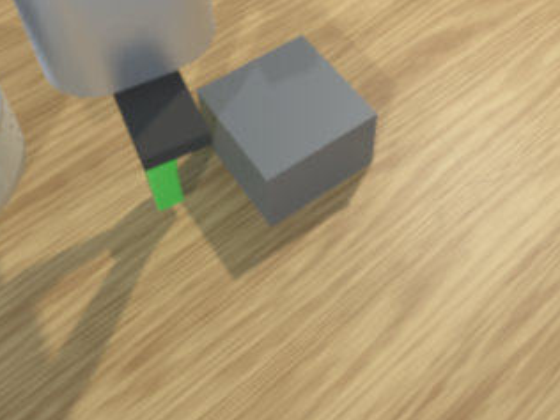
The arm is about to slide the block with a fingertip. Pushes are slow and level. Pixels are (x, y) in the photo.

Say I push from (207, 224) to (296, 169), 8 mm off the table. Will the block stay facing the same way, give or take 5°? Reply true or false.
false
